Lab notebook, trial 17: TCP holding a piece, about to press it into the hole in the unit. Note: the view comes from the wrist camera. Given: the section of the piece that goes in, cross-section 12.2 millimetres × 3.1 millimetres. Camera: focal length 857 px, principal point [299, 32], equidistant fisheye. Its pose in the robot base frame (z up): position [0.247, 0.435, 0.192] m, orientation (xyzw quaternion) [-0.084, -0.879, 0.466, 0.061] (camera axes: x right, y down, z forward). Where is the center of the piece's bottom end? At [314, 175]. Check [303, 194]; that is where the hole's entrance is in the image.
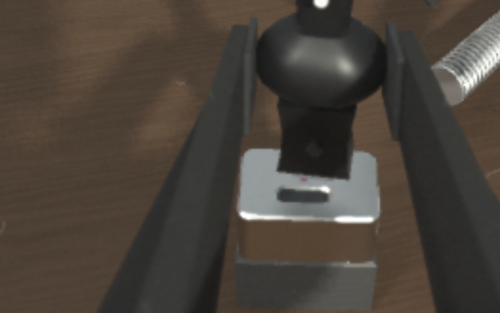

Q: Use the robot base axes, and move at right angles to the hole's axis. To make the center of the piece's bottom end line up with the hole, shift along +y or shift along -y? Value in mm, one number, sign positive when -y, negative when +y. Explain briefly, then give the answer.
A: Move right ≈ -2.6 mm, along [-0.97, 0.25, 0.00]
Move farther from the camera ≈ -0.2 mm, along [-0.25, -0.97, 0.00]
y: -2.6 × 0.25 + -0.2 × -0.97 = -0.5 mm
Answer: 0.5

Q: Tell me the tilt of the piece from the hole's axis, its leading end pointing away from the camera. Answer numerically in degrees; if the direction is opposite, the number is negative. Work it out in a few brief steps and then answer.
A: If it were straight, the piece would be seen about 47° from end-on
It's seen about 44° from end-on
Its rear end leans 47 - 44 = 3° closer to the camera, so its leading end points farther from the camera
Answer: 3

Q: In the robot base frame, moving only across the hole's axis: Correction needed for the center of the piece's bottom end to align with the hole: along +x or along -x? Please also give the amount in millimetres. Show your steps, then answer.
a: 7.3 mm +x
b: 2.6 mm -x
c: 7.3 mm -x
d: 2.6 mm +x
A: Move right ≈ -2.6 mm, along [-0.97, 0.25, 0.00]
Move farther from the camera ≈ -0.2 mm, along [-0.25, -0.97, 0.00]
x: -2.6 × -0.97 + -0.2 × -0.25 = 2.6 mm
Answer: d

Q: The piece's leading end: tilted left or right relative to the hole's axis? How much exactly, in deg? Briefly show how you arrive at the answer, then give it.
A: Leading end at [314, 175]
50 mm back along its center line: [323, 12]
If it were straight, that would be at [324, 5]
The difference has a component of 0.3 px left
At about 4.67 px/mm, that's 0.3 / 4.67 = 0.1 mm
Its rear end leans asin(0.1 / 50) = 0° that way
Answer: 0°

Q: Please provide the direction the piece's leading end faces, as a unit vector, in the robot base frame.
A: [-0.01, -0.05, -1.00]

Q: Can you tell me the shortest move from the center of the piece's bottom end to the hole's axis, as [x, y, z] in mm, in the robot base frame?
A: [2.6, -0.5, 0.0]

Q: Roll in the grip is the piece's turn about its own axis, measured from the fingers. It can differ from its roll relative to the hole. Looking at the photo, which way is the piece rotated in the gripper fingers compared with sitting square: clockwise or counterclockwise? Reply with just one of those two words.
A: clockwise

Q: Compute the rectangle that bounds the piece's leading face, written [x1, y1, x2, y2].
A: [291, 168, 338, 182]

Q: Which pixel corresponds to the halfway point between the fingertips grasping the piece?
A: [320, 55]

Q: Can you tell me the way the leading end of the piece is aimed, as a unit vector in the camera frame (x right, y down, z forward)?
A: [-0.03, 0.80, 0.60]

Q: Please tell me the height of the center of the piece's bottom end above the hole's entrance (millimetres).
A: 6.7 mm

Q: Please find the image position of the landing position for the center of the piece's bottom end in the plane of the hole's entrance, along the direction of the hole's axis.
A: [313, 194]
